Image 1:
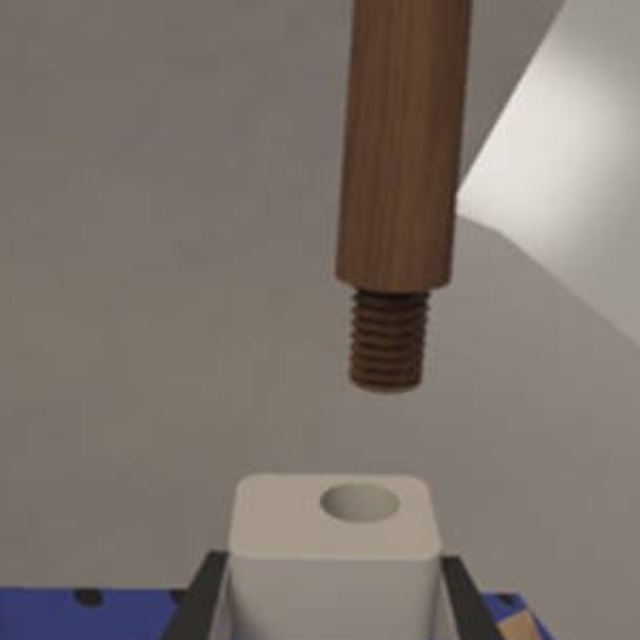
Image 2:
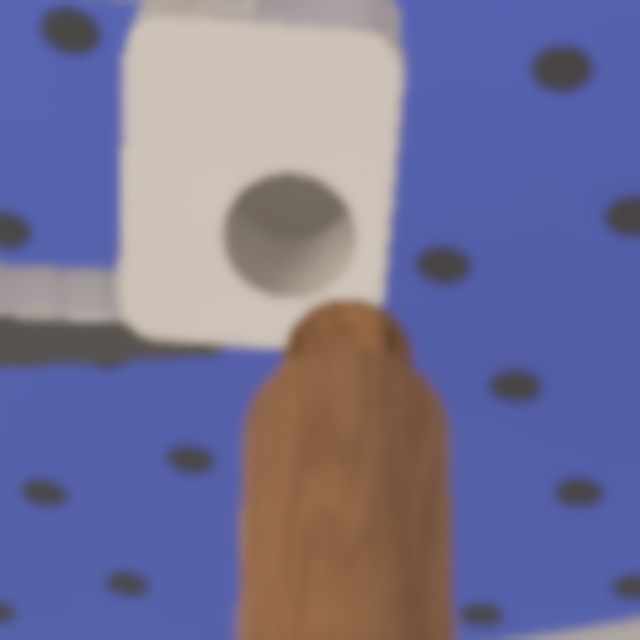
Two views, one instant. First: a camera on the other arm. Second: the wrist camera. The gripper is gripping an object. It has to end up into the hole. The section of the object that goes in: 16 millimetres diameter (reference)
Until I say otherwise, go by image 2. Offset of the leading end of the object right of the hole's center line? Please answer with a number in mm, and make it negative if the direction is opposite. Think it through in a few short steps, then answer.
Tip at x=347, y=354, hole at x=289, y=236
Gap along the axis ≈ 25.1 mm
Pushed straight in, it lands at x=348, y=274
Its miss has a component of 61.5 px right
Scale that way ≈ 7.71 px/mm
Offset = 61.5 / 7.71 = 8.0 mm
Answer: 8.0

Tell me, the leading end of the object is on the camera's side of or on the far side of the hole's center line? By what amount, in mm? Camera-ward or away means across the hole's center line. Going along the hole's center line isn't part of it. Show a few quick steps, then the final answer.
Image 2: tip at x=347, y=354, hole at x=289, y=236
Image 1: tip at x=384, y=380, hole at x=359, y=502
Let g be the gap along the axis, d the offset away from image 2's camera, and s the offset to the right in image 2
s ≈ 8.0 mm
In image 2 it looks 13.3 mm out along the axis: 0.36 g + 0.93 d - 0.04 s = 13.3
In image 1 it looks 25.9 mm out along the axis: 0.87 g + 0.05 d + 0.5 s = 25.9
Solving: g = 24.9 mm, d = 5.0 mm
Answer: Far side, 5.0 mm
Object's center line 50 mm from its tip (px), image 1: x=404, y=121
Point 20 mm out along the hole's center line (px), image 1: x=363, y=418
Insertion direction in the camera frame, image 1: [-0.02, 0.86, 0.51]
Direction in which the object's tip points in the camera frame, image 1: [-0.03, 0.86, 0.51]
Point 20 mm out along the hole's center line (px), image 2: x=283, y=297
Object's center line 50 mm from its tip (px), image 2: x=346, y=569
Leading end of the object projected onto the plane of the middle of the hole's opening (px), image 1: x=378, y=484
